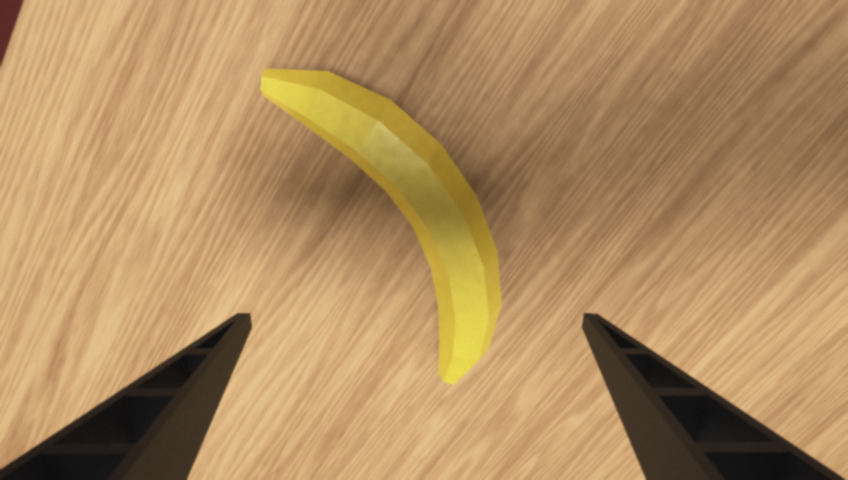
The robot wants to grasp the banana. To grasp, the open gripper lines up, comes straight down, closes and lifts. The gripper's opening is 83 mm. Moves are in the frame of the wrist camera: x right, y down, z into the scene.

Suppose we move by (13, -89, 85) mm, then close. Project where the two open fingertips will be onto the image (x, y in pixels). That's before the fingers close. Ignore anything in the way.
(348, 70) and (552, 72)

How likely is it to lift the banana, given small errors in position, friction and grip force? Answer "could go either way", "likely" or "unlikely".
unlikely
